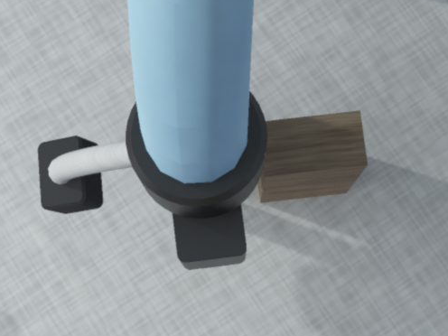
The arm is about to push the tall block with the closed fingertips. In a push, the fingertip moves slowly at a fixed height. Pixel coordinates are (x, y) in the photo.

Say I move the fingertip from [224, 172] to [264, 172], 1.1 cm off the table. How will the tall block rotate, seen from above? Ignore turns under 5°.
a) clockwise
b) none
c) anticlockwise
b
